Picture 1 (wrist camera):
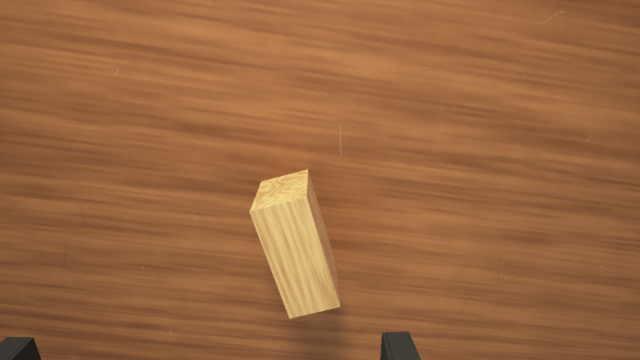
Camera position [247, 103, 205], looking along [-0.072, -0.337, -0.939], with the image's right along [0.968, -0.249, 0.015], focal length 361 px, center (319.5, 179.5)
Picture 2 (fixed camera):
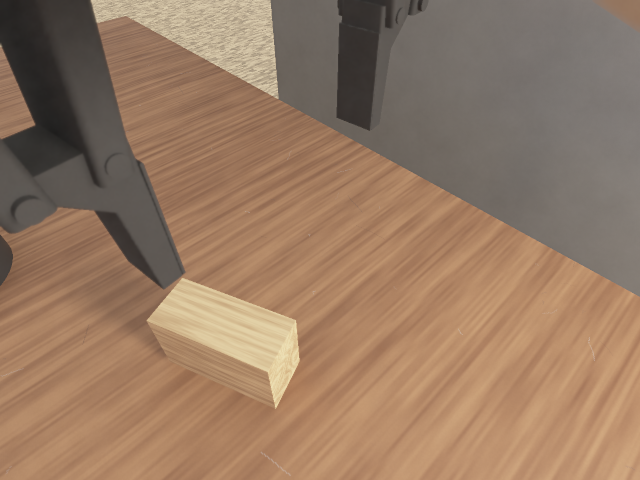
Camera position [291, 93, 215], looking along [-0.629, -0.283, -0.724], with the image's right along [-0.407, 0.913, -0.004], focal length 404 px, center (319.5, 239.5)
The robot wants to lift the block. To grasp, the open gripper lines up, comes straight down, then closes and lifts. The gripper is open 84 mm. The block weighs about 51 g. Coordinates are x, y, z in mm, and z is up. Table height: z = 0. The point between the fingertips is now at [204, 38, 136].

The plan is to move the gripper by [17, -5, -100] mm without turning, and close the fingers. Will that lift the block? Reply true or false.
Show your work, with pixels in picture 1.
Open fingertips: [217, 201] and [381, 200]
Their height above the table: 35 mm
Way in: clear.
The fingers overlap it by 8 mm from their tips.
Width at the pads: 30 mm
Once gripped, the pads press on it head-on.
Weight: about 51 g
Center of mass: [299, 241], 31 mm horizontally from the middle of where it's gripped
The pads can hold that.
Answer: true

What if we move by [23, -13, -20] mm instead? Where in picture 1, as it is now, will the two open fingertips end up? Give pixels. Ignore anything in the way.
[178, 322] and [449, 318]

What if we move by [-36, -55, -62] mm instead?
[125, 356] and [304, 354]

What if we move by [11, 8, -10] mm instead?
[91, 299] and [407, 295]
